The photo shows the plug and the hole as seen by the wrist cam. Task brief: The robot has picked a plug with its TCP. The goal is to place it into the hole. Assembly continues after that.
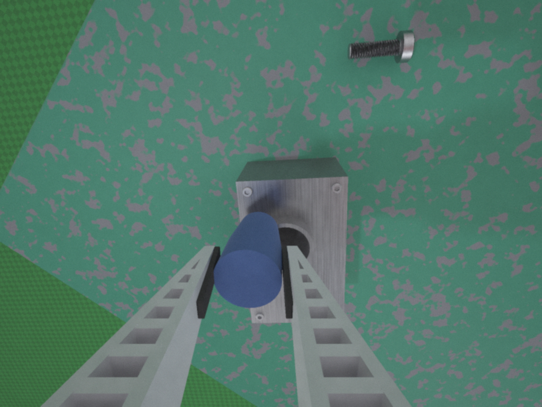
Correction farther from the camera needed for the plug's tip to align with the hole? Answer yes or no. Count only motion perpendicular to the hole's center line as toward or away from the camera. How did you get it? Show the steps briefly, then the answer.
Tip at (258, 229), hole at (285, 248)
Gap along the axis ≈ 1.0 mm
Pushed straight in, it lands at (259, 228)
Its miss has a component of 16.5 px closer to the camera
Scale that way ≈ 1.76 px/mm
Offset = 16.5 / 1.76 = 9.4 mm
Answer: yes
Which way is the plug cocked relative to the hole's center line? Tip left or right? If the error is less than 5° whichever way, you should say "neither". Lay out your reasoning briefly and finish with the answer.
Tip at (258, 229)
30 mm back along its center line: (251, 263)
If it were straight, that would be at (251, 263)
The difference has a component of 0.0 px right
At about 2.49 px/mm, that's 0.0 / 2.49 = 0.0 mm
Its rear end leans asin(0.0 / 30) = 0° that way
Answer: neither
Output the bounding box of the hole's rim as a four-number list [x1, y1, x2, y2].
[262, 227, 309, 268]
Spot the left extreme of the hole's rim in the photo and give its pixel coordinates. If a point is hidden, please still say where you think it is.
(262, 245)
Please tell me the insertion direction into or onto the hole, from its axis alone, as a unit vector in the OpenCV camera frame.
[0.07, -0.36, 0.93]
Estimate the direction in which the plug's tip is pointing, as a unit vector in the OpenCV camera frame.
[0.07, -0.36, 0.93]
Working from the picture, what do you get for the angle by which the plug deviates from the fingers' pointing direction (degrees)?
4
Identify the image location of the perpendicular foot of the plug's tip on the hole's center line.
(285, 249)
